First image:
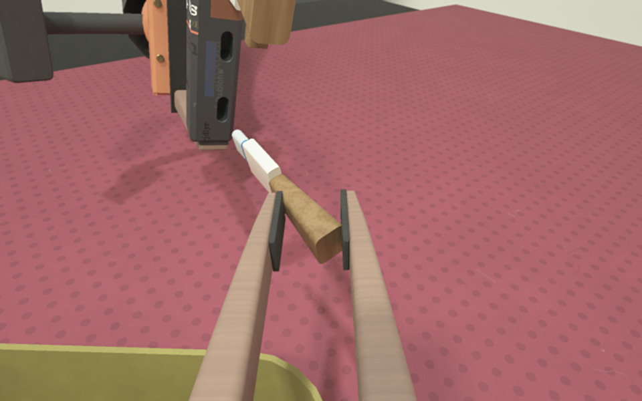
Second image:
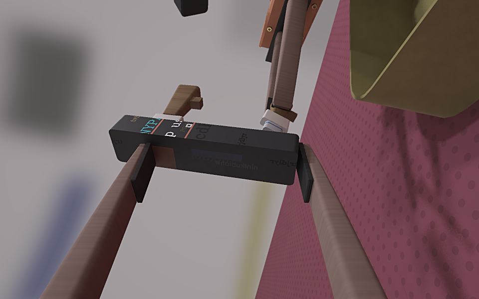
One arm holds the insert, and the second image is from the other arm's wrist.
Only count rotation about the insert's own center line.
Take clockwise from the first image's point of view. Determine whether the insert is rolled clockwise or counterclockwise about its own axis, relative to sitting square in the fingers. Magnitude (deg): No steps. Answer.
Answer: 4° counterclockwise

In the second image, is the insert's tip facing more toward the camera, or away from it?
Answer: toward

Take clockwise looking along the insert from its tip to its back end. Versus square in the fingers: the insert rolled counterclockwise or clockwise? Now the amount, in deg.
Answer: 4° clockwise

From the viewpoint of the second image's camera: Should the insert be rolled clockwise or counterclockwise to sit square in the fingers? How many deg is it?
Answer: 4° counterclockwise
